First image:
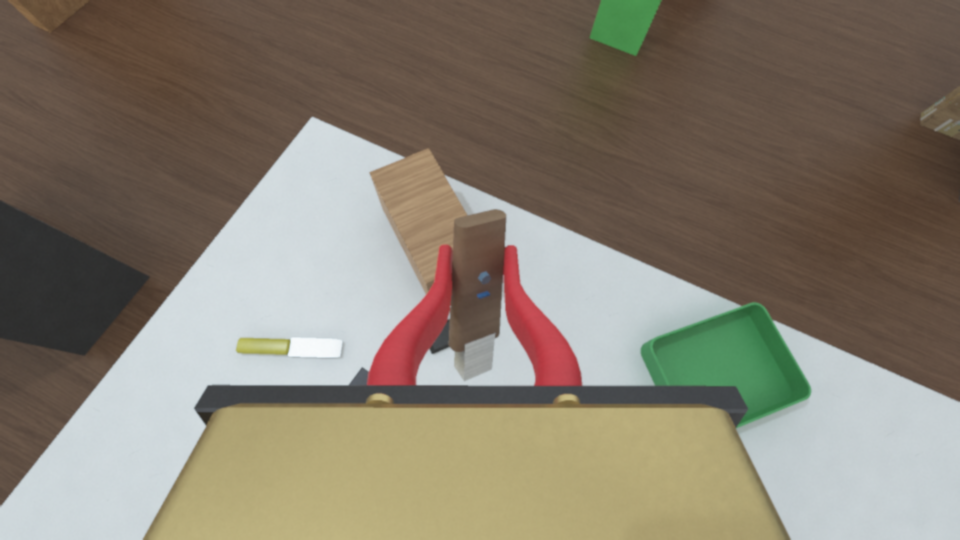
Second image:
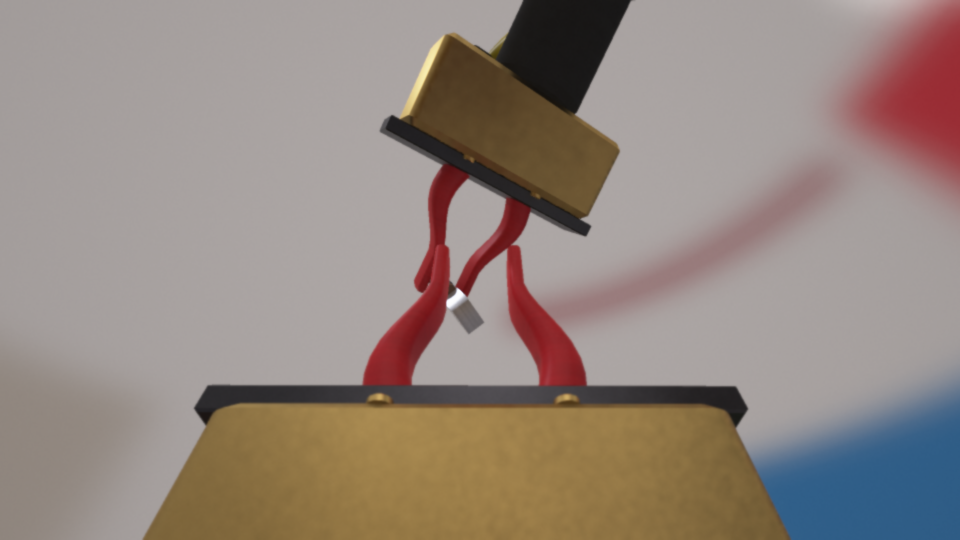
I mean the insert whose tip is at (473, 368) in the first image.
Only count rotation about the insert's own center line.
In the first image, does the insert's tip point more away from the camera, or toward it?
Away
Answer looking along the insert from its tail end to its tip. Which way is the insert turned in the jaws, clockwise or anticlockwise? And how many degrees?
30.6° anticlockwise
